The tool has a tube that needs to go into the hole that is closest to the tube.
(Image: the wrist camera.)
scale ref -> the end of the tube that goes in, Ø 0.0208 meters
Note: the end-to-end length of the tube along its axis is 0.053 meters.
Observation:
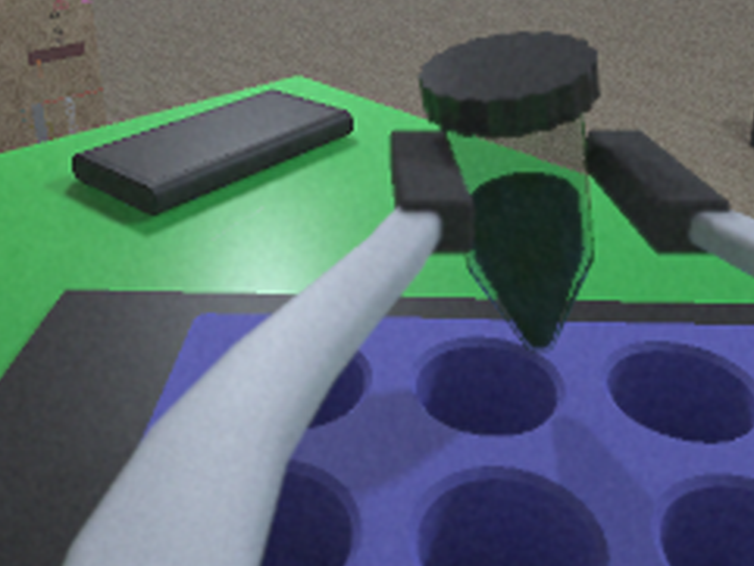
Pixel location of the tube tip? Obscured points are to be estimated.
(539, 343)

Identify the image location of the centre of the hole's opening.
(486, 382)

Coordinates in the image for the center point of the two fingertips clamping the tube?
(515, 150)

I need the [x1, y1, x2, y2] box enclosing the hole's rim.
[416, 340, 558, 430]

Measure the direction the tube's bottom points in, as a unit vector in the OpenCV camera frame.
[0.18, 0.89, 0.41]

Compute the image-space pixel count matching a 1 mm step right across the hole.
5.8

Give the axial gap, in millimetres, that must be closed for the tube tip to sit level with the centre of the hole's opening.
7.0 mm

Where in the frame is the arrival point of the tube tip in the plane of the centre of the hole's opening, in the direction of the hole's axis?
(537, 377)

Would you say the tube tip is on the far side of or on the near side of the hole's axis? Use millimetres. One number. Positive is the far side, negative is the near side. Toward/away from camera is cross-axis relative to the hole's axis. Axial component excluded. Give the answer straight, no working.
3.1

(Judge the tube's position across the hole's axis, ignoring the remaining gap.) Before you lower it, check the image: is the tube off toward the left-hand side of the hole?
No

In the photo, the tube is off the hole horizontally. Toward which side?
The right side

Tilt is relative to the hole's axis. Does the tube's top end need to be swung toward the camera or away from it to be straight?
The top end needs to be swung away from the camera.

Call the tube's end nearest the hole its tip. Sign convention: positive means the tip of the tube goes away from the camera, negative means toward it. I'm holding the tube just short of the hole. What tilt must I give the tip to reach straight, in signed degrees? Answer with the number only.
-6

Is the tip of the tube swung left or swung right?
It's swung right.
